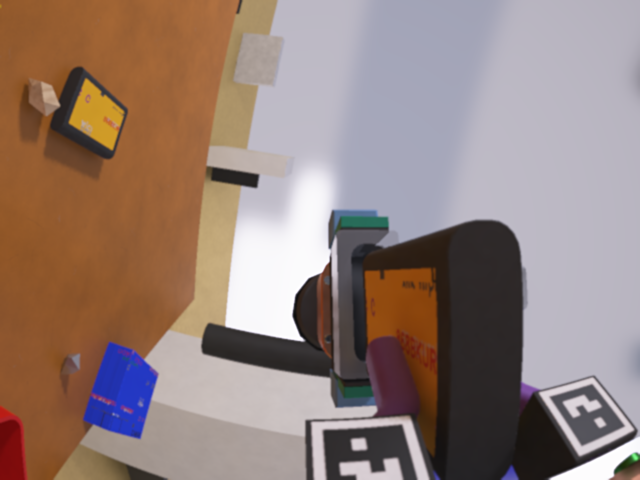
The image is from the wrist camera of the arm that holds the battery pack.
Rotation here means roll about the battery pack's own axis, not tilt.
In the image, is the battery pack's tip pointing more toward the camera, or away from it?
Away

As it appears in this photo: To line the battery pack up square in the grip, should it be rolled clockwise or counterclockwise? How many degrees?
Clockwise, 2 degrees

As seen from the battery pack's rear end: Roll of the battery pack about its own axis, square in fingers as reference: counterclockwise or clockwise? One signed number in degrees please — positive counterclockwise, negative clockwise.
2

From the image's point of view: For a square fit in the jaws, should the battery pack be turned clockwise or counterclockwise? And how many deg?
Clockwise, 2 degrees
